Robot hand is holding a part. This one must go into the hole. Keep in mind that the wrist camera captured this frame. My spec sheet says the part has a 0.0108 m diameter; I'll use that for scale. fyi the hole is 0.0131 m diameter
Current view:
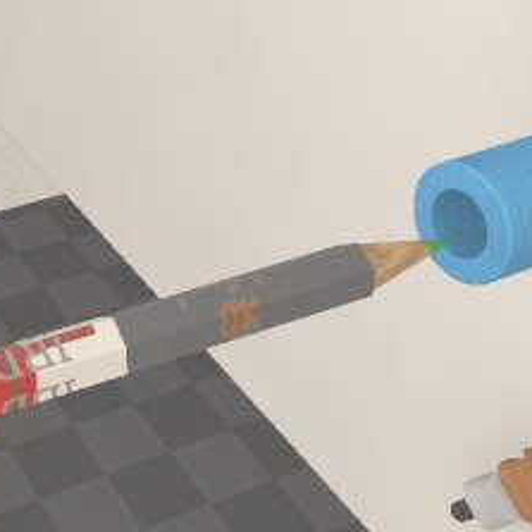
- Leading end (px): (445, 241)
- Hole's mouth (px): (458, 224)
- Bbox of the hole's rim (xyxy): [431, 188, 487, 259]
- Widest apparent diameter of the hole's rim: 74 px
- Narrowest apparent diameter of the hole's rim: 51 px
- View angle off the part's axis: 52°
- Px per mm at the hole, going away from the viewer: 3.9
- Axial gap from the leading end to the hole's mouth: 3 mm
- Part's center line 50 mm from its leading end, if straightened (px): (204, 320)
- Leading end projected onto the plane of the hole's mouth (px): (459, 237)

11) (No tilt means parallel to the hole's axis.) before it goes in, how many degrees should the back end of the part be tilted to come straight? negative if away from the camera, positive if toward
+2°

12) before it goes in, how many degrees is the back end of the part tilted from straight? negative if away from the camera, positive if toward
-2°

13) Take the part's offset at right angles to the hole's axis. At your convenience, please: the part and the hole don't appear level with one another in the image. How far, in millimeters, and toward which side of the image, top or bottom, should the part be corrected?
Toward the top, 2 mm

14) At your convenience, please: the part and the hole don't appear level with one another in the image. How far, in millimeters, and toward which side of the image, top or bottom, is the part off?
Toward the bottom, 2 mm

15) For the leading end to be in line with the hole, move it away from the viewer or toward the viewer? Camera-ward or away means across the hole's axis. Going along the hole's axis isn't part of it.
Toward

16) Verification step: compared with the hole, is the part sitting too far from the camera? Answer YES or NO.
YES

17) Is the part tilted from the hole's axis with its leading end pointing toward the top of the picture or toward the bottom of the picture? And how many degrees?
Down, 1°
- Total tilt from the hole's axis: 2°
